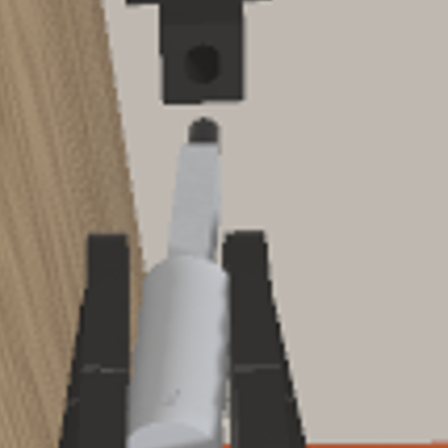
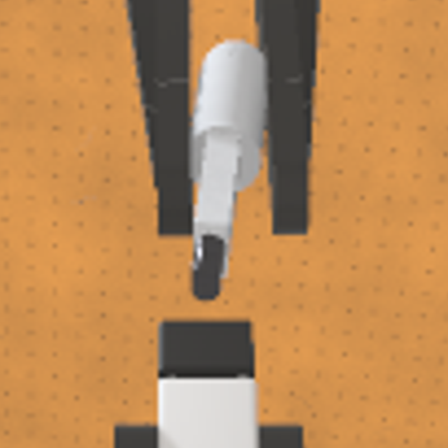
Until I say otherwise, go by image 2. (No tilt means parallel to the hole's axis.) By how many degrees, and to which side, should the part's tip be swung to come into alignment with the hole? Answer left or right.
6 degrees, right
